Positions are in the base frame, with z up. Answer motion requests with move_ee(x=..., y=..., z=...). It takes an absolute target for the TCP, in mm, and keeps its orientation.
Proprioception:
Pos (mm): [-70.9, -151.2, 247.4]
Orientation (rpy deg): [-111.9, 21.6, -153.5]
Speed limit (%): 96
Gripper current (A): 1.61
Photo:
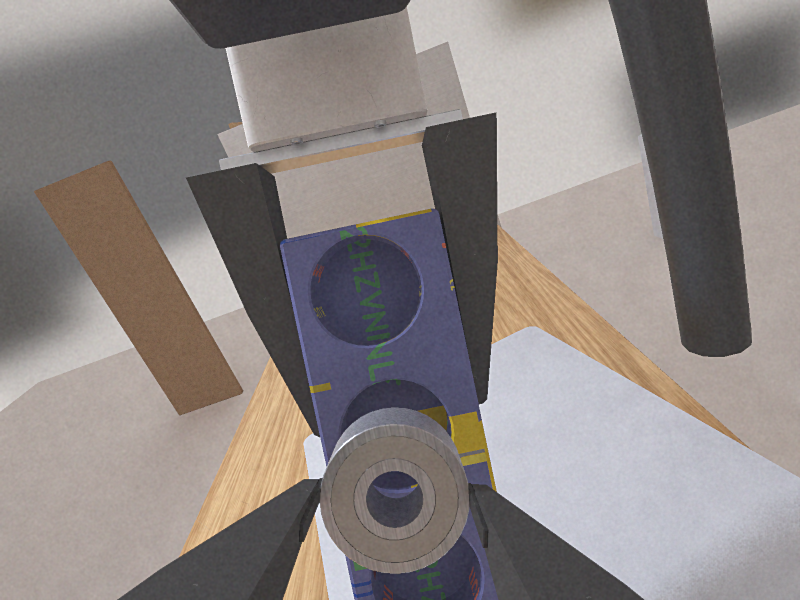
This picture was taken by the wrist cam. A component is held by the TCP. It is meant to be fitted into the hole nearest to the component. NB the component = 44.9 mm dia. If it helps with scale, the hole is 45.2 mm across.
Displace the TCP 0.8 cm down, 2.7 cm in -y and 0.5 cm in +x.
move_ee(x=-65.9, y=-178.2, z=239.4)
